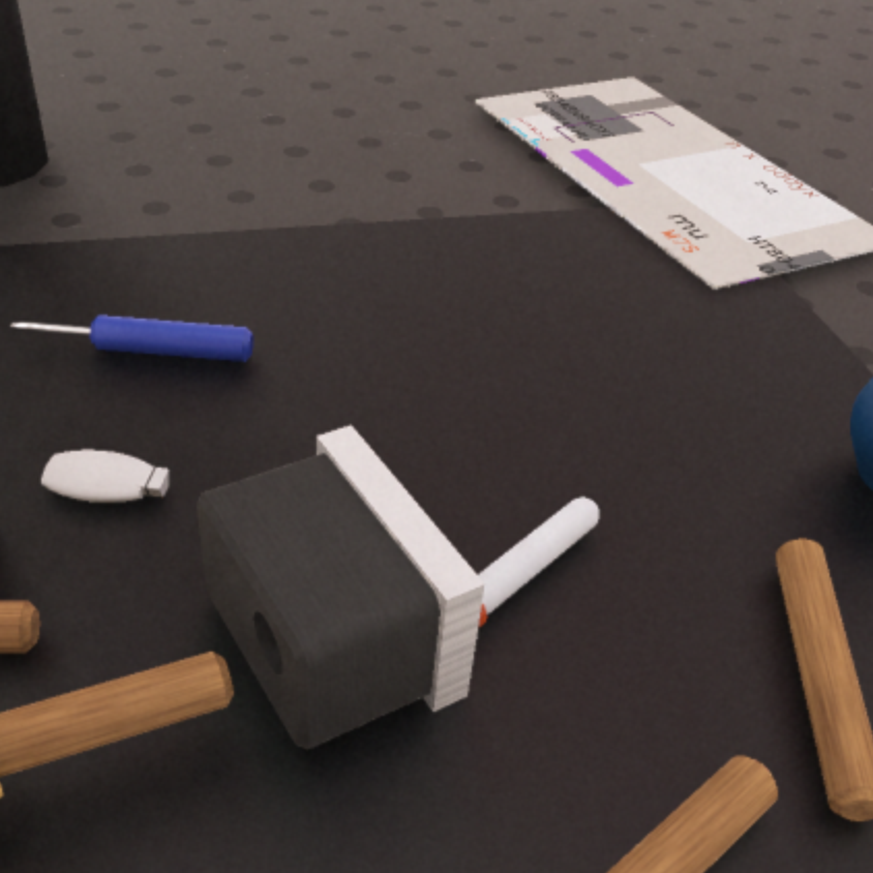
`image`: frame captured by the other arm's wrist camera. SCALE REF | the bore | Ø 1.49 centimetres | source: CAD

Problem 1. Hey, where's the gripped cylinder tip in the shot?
(227, 676)
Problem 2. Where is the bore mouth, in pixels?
(267, 643)
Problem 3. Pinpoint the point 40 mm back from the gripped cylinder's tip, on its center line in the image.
(38, 733)
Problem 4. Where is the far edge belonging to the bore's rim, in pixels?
(260, 646)
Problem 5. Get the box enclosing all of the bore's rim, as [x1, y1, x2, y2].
[253, 611, 282, 675]
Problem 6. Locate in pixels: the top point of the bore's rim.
(255, 611)
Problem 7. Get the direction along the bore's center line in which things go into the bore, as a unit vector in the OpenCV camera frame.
[0.86, -0.30, 0.41]
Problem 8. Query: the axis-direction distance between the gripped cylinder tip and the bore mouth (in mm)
9.8 mm
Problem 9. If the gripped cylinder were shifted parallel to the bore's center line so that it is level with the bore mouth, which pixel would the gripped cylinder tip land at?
(268, 659)
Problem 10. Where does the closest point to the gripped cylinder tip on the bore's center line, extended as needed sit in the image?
(226, 659)
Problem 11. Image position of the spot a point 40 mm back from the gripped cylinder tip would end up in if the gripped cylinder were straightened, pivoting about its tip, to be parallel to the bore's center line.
(43, 752)
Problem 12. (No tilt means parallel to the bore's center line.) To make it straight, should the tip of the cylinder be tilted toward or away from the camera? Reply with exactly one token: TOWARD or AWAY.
AWAY
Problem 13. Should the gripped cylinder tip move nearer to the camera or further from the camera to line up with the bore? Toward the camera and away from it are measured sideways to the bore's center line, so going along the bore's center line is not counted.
nearer
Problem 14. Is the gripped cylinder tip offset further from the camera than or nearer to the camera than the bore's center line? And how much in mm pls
further, 4.5 mm
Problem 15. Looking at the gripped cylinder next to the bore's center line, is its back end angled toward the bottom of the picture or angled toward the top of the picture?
up
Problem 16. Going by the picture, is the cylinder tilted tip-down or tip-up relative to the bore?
tip-down
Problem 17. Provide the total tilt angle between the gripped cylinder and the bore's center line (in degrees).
7°
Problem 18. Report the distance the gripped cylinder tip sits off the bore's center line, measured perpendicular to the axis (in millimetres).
5.6 mm
